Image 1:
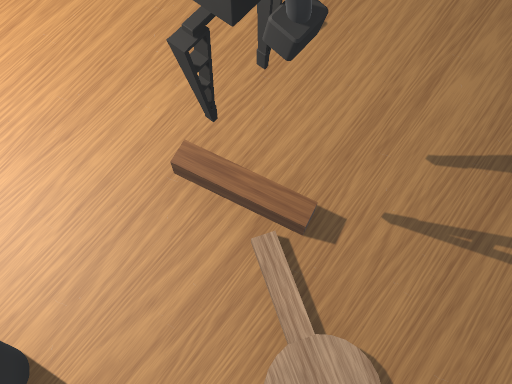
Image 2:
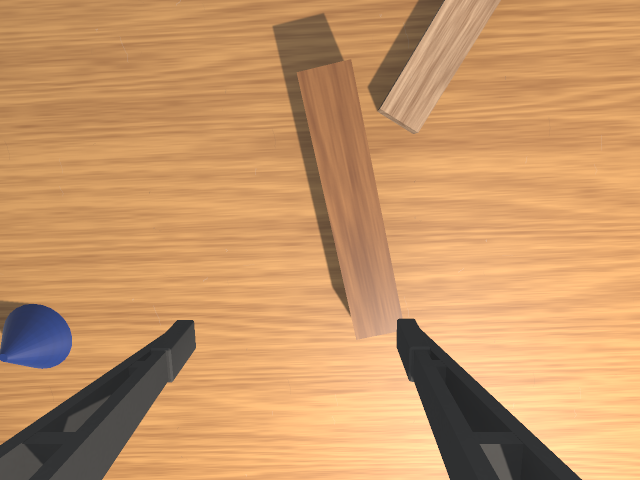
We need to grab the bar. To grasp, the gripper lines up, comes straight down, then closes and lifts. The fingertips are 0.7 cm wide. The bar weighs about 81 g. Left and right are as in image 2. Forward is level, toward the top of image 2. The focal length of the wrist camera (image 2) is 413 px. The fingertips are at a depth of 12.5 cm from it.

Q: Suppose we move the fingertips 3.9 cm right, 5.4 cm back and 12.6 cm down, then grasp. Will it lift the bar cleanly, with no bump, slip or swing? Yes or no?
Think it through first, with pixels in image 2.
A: Open fingertips: [325, 332] and [422, 331]
Their height above the table: 1.7 cm
Way in: clear.
The fingers overlap it by 1.3 cm from their tips.
They meet a corner or a slope.
That's too steep for friction to hold.
Answer: No

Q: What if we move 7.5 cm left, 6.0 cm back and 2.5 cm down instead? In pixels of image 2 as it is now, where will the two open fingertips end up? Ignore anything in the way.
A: [36, 449] and [189, 449]

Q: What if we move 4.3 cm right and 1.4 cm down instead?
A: [334, 317] and [516, 316]

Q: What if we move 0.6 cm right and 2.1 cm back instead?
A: [217, 397] and [412, 397]

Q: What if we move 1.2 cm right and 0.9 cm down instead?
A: [240, 323] and [429, 322]

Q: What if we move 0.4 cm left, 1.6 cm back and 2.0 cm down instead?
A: [203, 352] and [373, 351]

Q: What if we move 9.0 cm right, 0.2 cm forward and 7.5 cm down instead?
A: [431, 266] and [560, 265]
